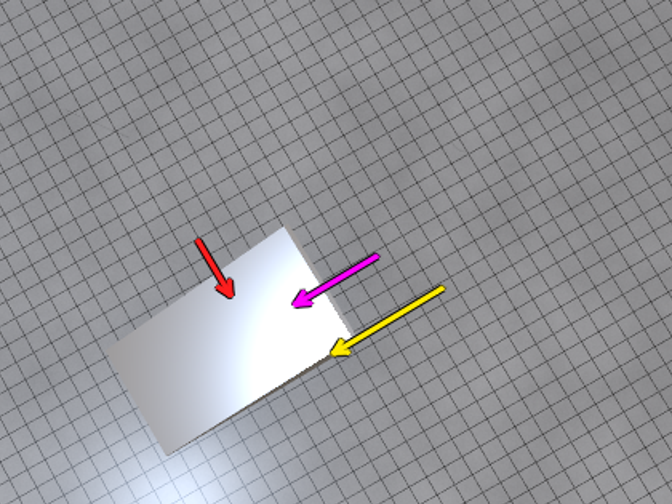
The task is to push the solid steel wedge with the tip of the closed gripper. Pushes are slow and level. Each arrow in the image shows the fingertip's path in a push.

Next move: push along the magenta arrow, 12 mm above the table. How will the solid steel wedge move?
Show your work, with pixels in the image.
The push goes from (376, 256) to (295, 304).
In the image, it goes mostly left.
The center of mass is at (252, 330).
The push's line passes through the center of mass.
Pushing left, through the center of mass, slides it with almost no turn.
Answer: It slides along with almost no turn.
